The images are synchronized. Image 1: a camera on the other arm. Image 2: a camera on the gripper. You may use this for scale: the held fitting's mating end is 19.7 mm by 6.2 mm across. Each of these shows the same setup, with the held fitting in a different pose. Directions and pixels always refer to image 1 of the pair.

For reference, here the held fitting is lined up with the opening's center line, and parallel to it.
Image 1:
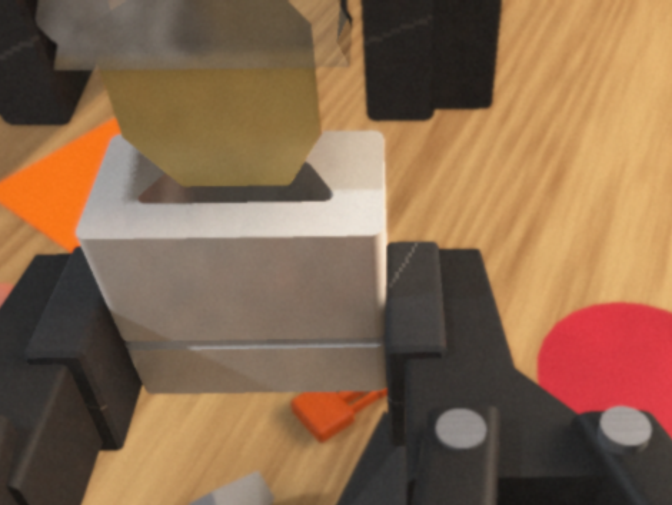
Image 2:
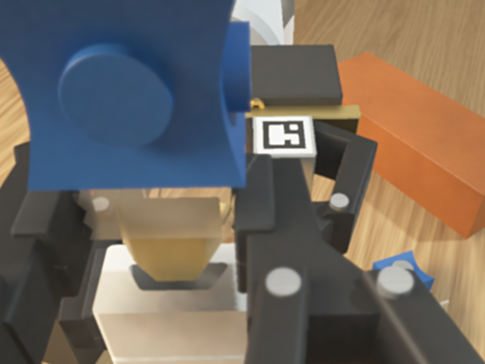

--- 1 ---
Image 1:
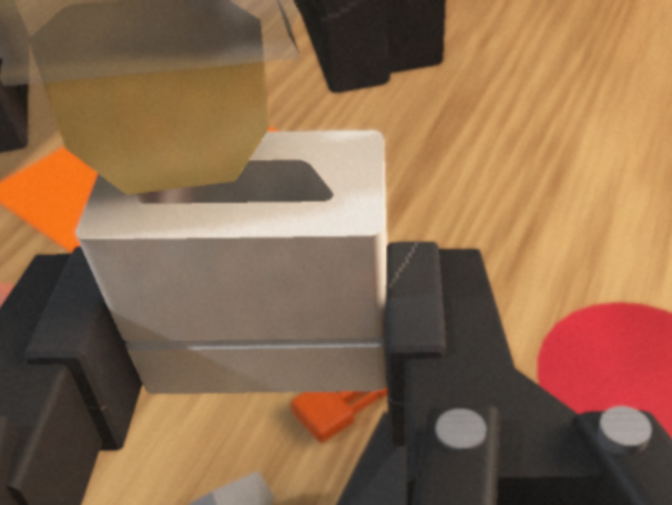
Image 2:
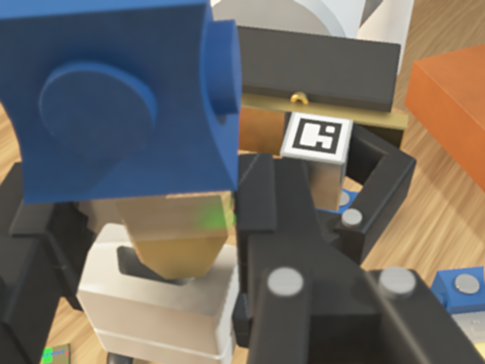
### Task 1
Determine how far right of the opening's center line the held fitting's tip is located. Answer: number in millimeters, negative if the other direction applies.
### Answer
-6
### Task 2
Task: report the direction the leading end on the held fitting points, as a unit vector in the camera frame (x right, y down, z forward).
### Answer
[-0.06, 0.65, 0.76]
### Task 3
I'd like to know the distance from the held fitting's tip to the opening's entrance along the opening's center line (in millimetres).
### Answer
1

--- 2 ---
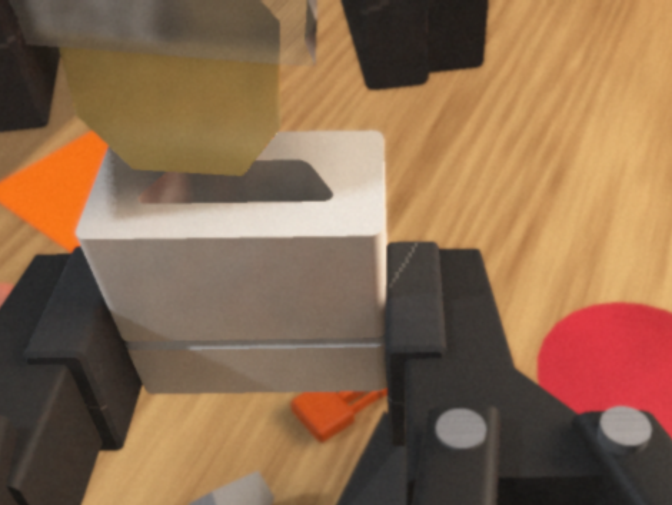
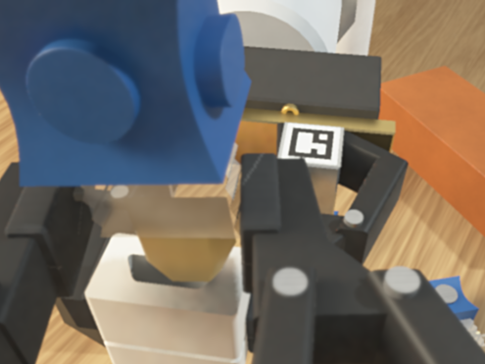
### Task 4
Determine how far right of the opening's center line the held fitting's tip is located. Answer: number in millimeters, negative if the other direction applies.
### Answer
-5
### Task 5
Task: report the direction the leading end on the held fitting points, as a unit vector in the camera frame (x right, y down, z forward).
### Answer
[-0.12, 0.64, 0.76]
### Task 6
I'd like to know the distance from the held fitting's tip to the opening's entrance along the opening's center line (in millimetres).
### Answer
2

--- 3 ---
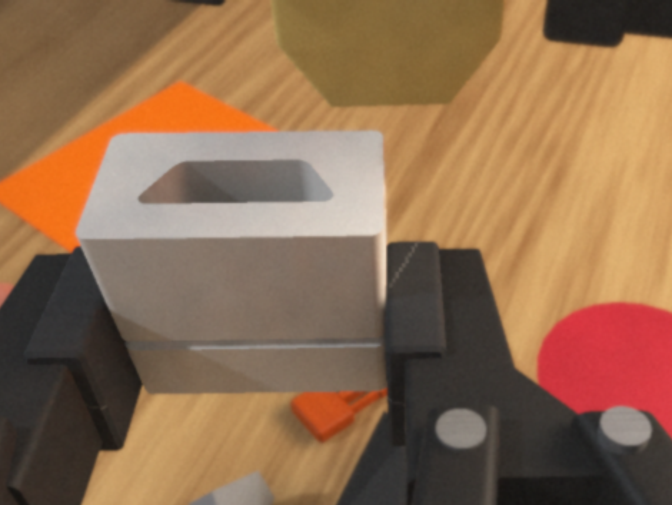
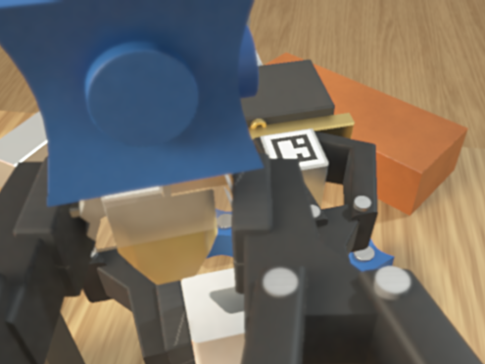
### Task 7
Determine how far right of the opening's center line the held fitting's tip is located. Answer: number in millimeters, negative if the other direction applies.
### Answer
16
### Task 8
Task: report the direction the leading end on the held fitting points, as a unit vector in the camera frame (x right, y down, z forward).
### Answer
[0.00, 0.65, 0.76]
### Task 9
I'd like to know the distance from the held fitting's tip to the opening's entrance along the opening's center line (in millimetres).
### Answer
11

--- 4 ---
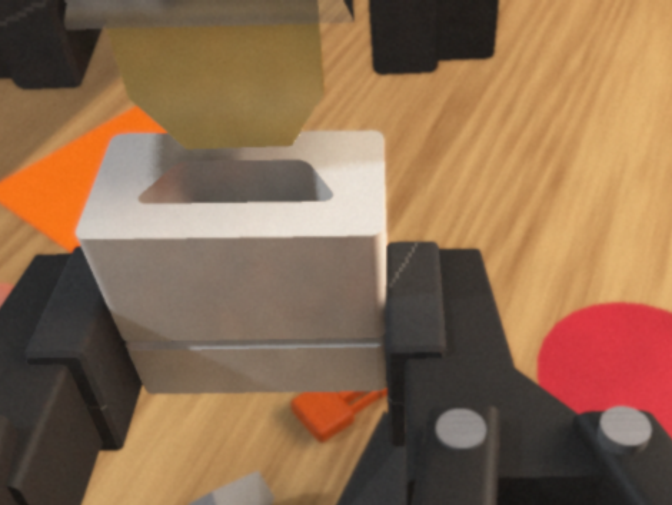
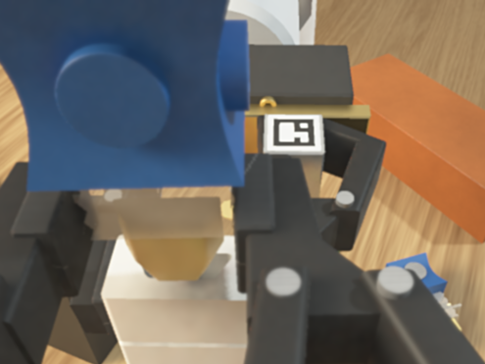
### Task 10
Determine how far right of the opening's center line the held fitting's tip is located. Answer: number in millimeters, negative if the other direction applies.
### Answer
1
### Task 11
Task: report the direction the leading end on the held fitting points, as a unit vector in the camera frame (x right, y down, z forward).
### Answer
[-0.01, 0.65, 0.76]
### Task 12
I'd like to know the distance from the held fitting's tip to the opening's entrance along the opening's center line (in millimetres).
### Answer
2
